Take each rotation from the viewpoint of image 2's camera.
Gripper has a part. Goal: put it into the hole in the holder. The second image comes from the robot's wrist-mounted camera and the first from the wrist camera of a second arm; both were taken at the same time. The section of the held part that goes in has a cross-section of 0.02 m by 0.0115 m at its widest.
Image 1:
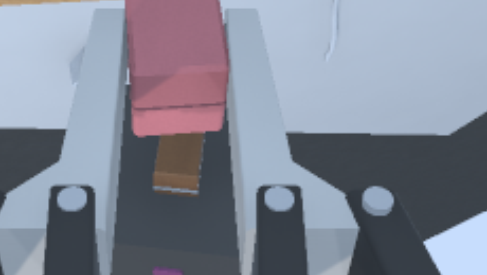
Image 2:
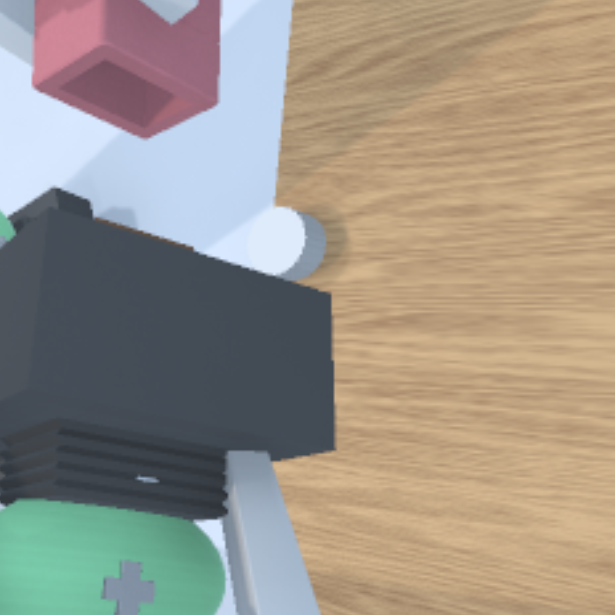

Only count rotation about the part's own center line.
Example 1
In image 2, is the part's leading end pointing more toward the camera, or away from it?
away
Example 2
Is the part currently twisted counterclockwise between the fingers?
no
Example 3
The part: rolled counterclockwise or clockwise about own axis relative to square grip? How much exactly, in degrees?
29 deg clockwise
